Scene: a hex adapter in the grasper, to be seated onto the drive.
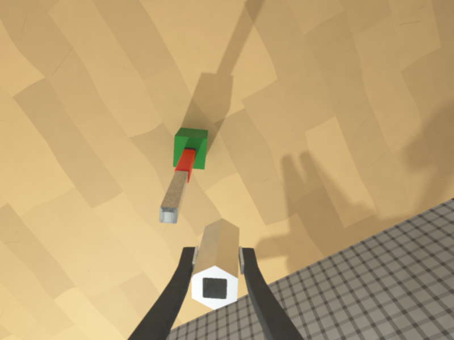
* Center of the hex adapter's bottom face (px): [222, 235]
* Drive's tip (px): [167, 216]
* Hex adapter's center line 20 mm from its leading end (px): [219, 257]
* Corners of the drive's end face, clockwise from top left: [160, 209], [175, 210], [174, 224], [160, 222]
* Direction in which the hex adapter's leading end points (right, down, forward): [0.06, -0.30, 0.95]
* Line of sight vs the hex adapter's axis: 30°
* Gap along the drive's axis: 3.1 mm
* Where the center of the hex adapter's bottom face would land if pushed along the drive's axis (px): [222, 232]
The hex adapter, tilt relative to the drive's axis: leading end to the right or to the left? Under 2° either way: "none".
Right
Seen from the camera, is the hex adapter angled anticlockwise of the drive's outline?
Yes
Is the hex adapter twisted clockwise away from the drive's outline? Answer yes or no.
No
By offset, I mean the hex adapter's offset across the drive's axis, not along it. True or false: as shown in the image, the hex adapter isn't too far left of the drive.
True
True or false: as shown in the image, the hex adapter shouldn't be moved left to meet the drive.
False
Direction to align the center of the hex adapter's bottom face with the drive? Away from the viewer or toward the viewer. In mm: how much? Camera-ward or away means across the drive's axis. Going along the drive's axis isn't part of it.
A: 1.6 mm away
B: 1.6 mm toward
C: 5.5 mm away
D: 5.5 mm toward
D
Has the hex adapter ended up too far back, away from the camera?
Yes
